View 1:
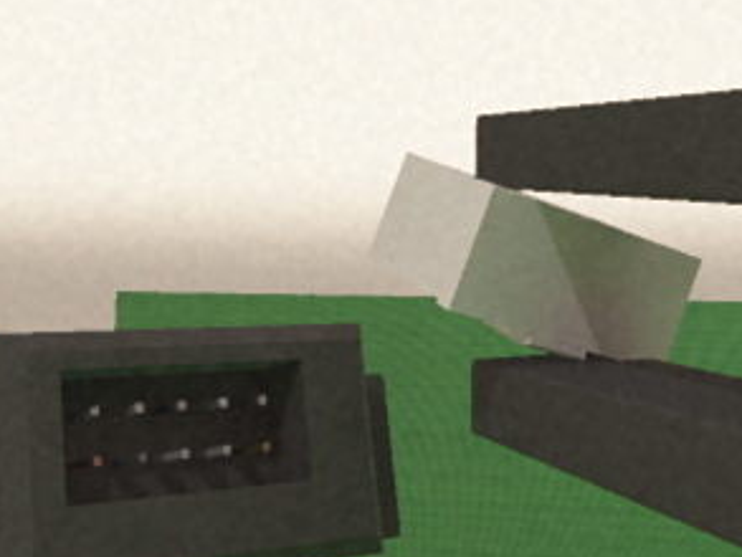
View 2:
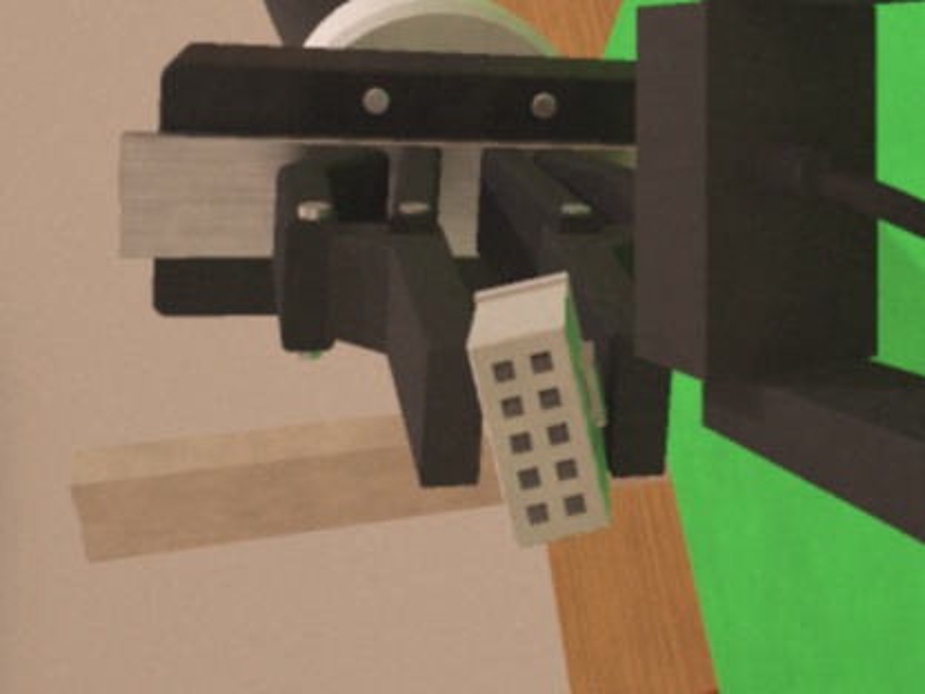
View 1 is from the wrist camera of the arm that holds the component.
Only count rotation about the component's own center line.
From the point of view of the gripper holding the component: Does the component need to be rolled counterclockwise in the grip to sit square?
yes
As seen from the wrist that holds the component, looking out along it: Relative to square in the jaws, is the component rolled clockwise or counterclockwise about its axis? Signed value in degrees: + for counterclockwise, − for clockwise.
-16
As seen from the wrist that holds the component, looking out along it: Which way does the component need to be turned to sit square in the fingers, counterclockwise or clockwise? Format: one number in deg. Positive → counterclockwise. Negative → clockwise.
+16
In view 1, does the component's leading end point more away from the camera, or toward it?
away
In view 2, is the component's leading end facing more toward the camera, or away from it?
toward
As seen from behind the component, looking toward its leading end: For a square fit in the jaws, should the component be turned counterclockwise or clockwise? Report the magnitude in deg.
counterclockwise, 16 degrees
